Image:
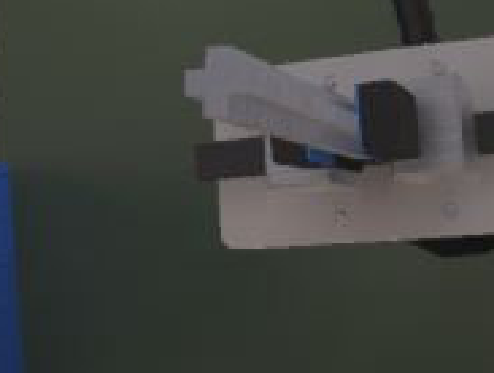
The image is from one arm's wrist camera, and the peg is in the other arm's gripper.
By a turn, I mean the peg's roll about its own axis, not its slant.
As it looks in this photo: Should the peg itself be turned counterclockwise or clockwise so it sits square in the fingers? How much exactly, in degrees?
counterclockwise, 6 deg
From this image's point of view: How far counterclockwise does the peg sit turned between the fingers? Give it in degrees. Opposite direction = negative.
-6
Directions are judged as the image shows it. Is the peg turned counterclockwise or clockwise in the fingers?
clockwise
